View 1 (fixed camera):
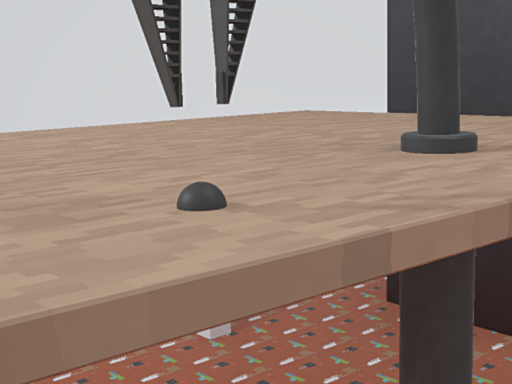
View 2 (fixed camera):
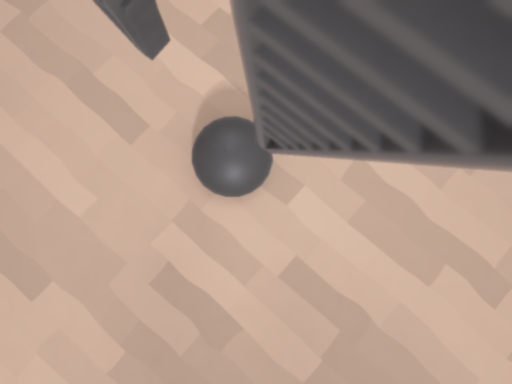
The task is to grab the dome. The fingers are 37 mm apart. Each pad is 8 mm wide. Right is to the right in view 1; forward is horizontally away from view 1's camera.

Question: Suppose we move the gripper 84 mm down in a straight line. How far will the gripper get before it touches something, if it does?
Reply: About 66 mm
